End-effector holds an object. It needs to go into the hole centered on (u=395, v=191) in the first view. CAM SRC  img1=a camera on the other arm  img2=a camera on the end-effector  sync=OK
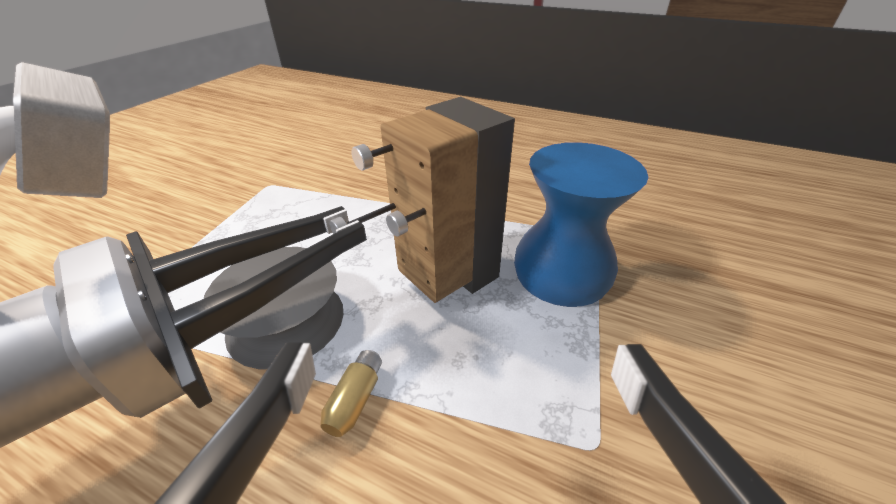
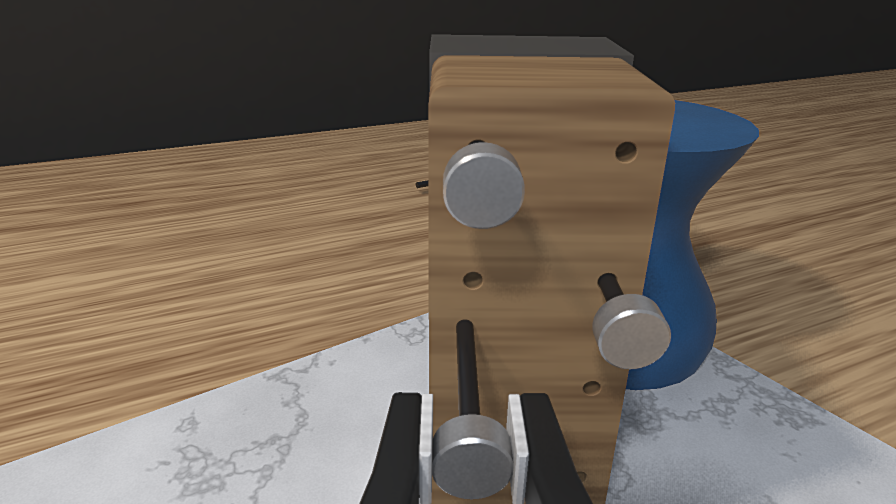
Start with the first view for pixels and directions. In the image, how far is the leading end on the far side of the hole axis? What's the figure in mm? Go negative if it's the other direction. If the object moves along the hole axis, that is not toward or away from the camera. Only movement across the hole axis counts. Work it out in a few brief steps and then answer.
The first view: leading end at (394, 205), hole at (395, 191)
The second view: leading end at (464, 326), hole at (473, 280)
Let g be the gap along the axis, d the offset away from the first view's camera, and s the offset downward in the first view
s ≈ 8.6 mm
In the first view it looks 5.1 mm out along the axis: 0.9 g + 0.44 d - 0.01 s = 5.1
In the second view it looks -2.9 mm across the axis (right is positive): -0.87 d + 0.5 s = -2.9
Solving: g = 1.7 mm, d = 8.3 mm
=> +8.3

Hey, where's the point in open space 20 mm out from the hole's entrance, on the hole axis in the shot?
(370, 201)

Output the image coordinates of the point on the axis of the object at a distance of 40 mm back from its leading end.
(342, 227)

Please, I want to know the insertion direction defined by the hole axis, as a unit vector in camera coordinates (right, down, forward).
[0.76, -0.42, 0.50]

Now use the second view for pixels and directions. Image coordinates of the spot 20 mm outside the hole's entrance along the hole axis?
(477, 329)

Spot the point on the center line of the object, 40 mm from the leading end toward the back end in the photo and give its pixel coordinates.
(471, 449)

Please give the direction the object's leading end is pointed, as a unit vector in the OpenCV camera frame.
[-0.01, -0.45, 0.89]

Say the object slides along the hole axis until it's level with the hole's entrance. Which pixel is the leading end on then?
(464, 323)

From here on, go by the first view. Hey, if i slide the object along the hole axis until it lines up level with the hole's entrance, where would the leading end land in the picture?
(396, 204)
